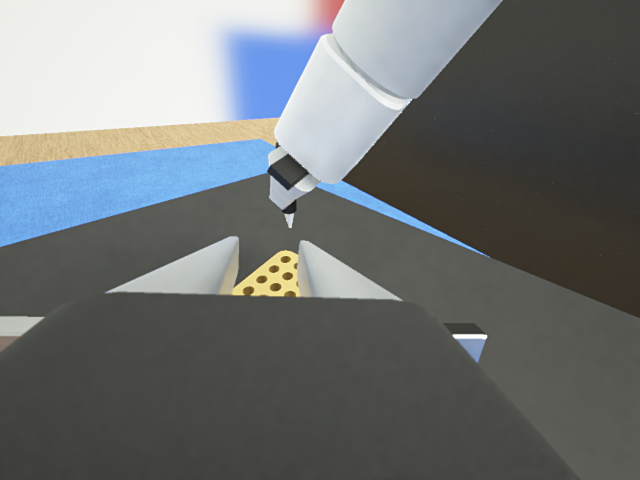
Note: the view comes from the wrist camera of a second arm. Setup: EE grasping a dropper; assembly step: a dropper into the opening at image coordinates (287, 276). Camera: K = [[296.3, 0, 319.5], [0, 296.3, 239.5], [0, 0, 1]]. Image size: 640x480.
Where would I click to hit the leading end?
(290, 227)

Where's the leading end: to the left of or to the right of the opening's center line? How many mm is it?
Right, 6 mm

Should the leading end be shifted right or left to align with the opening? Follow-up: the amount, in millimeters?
Left, 6 mm

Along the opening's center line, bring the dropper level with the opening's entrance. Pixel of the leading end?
(293, 265)

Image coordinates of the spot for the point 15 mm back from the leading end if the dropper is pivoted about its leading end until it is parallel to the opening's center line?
(288, 211)

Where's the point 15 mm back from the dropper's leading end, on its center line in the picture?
(289, 211)

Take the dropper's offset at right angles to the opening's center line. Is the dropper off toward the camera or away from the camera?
away from the camera

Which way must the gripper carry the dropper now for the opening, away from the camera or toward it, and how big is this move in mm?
Toward the camera, 13 mm.

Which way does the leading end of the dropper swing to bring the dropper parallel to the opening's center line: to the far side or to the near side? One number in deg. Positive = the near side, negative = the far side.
0.5

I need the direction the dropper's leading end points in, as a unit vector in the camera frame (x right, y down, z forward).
[-0.01, 0.78, 0.62]

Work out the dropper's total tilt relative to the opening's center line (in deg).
0.8°

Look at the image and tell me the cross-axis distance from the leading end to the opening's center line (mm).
15 mm
